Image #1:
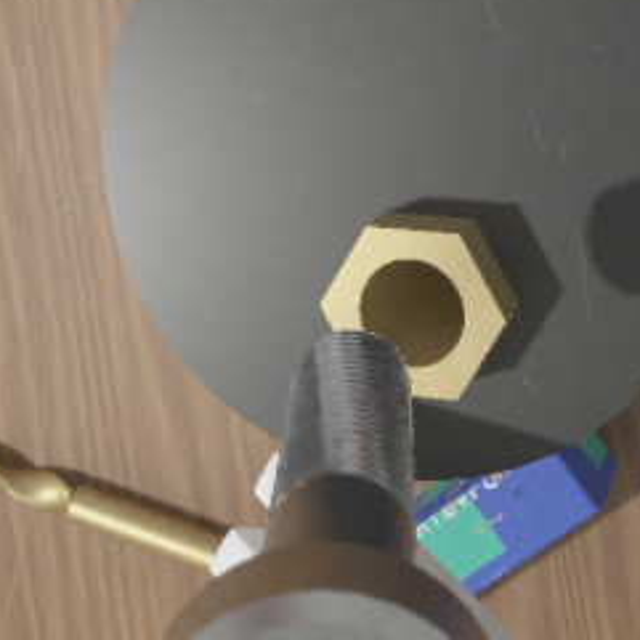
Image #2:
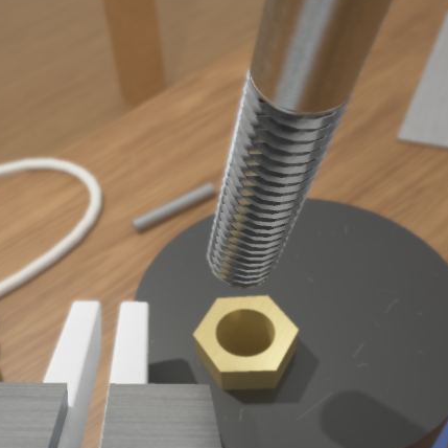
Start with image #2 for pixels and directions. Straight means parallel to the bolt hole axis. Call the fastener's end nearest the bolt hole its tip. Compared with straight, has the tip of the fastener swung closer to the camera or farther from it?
farther
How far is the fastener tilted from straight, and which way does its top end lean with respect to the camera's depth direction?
12 degrees, top end toward the camera
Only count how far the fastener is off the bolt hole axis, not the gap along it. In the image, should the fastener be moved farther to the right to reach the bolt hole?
Yes
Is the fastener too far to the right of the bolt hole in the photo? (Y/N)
N
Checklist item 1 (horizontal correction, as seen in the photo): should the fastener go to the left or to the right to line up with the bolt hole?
Right
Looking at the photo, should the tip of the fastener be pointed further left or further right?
It should be pointed further right.
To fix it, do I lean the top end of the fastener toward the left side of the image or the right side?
Left side
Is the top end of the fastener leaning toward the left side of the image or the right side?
Right side
